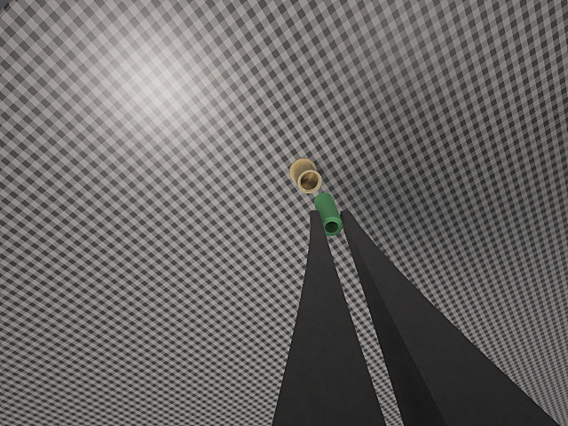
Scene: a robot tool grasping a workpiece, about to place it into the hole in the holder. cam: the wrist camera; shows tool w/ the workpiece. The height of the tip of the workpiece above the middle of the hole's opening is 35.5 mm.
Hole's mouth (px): [309, 182]
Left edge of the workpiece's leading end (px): [314, 201]
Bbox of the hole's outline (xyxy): [301, 173, 318, 190]
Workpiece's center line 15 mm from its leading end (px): [327, 214]
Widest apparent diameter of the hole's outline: 18 px
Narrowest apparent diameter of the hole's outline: 16 px
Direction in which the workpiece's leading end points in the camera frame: [-0.01, -0.50, 0.87]
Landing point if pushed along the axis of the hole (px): [310, 181]
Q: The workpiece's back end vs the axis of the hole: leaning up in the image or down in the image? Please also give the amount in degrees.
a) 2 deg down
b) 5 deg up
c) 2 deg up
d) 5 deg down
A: d
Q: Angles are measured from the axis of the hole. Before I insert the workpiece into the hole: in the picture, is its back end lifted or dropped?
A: Dropped
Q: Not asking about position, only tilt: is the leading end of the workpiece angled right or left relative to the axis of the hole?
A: Right
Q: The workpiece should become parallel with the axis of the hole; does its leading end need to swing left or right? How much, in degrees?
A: 6 deg left
